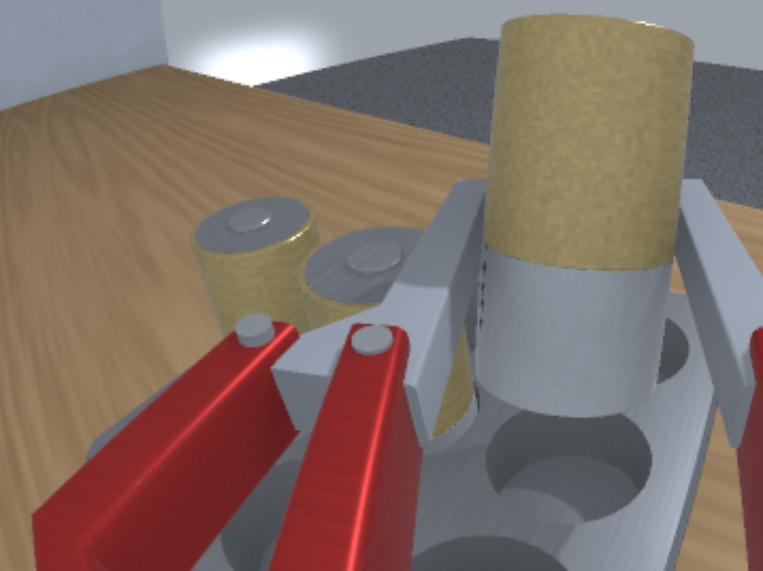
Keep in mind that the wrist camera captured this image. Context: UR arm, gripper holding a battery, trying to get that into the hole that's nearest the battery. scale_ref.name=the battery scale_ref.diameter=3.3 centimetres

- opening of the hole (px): (568, 456)
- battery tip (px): (565, 375)
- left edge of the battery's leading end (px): (475, 366)

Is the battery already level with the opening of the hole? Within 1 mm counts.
no
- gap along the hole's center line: 24.8 mm
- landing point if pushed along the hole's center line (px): (567, 458)

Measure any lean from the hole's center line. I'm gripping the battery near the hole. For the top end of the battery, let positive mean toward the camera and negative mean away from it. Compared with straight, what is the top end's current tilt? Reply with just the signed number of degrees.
-17.7

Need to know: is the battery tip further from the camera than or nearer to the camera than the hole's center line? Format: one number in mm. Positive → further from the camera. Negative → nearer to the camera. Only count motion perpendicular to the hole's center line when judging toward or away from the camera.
-0.7

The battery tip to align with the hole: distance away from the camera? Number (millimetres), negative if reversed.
0.7

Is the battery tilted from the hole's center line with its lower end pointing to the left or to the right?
left

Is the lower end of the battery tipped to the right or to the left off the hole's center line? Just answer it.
left
